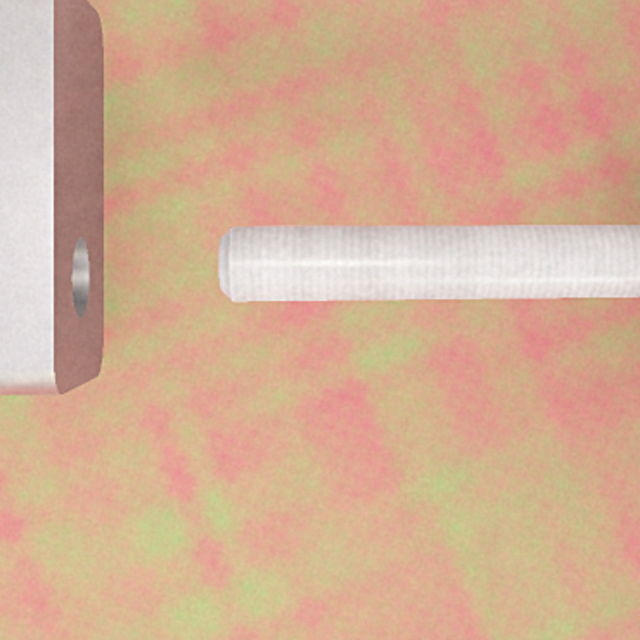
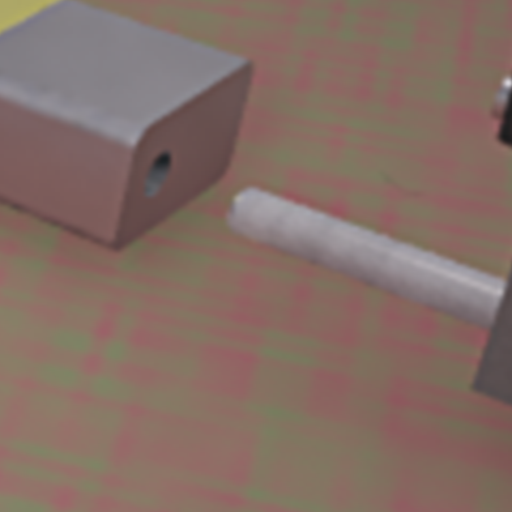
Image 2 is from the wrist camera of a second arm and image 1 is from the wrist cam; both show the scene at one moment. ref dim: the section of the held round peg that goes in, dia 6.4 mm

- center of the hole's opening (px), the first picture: [81, 277]
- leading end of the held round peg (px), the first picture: [221, 263]
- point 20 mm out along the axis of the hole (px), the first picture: [326, 276]
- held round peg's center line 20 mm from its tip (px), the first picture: [457, 262]
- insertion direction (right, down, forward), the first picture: [-0.99, 0.00, -0.13]
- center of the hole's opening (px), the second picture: [157, 173]
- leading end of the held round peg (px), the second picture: [236, 208]
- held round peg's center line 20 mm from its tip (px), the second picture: [383, 263]
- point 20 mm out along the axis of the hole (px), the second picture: [297, 227]
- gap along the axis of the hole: 11.2 mm
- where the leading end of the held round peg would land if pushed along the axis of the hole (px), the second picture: [160, 178]
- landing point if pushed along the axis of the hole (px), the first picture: [84, 264]
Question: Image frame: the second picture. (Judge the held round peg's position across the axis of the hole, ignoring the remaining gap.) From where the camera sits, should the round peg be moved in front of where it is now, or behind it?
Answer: in front
